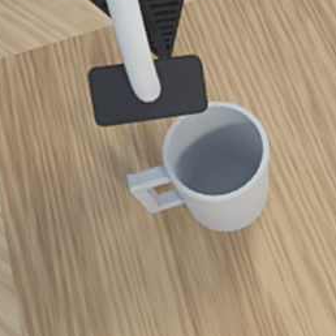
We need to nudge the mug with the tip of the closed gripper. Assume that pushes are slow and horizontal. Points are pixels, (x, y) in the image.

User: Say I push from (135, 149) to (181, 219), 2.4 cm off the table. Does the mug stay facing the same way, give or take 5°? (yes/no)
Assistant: no
